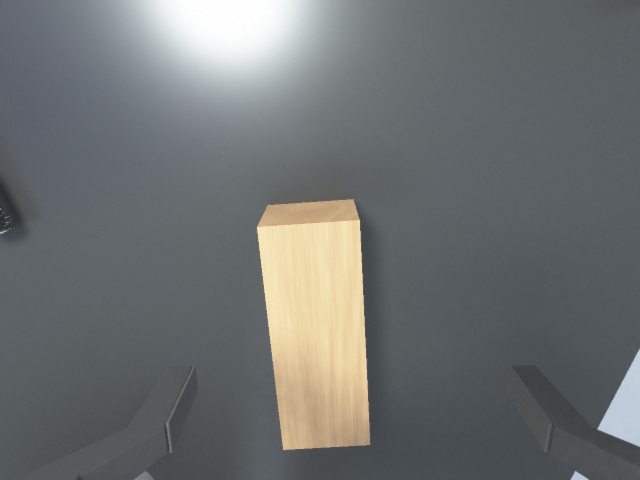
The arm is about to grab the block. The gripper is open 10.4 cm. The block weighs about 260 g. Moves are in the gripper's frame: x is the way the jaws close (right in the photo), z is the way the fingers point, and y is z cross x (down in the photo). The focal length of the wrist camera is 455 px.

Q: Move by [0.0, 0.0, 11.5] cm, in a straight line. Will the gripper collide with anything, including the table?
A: No
